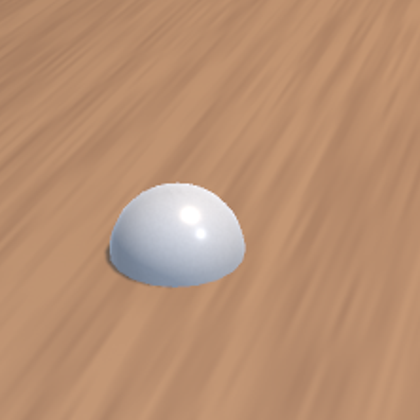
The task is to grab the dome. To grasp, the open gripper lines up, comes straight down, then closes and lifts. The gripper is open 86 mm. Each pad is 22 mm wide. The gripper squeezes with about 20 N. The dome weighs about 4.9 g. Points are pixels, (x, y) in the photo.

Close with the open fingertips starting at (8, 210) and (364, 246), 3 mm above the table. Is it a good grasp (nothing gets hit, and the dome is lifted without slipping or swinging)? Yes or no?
Yes
